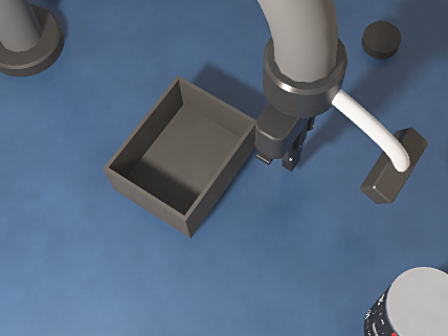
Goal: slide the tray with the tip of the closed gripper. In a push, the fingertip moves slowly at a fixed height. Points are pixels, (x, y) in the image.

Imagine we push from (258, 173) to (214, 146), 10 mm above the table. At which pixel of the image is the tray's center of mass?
(184, 158)

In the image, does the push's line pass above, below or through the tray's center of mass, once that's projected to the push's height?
Above it

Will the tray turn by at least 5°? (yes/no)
yes
